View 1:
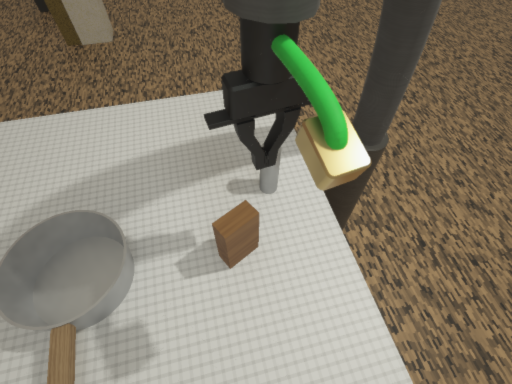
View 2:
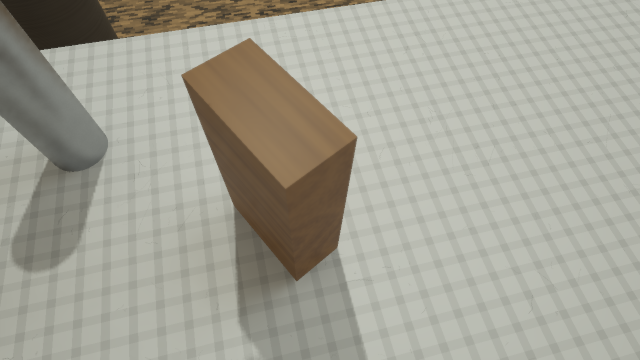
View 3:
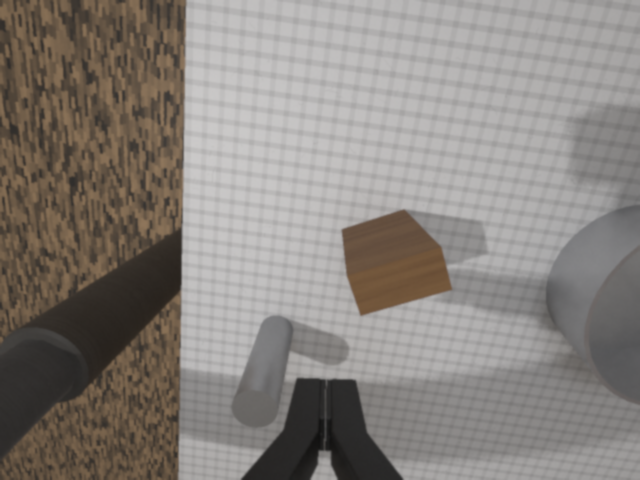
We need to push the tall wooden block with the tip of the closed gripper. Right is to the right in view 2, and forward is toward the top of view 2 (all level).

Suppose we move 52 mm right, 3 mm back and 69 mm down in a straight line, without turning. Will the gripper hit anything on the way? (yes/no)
no
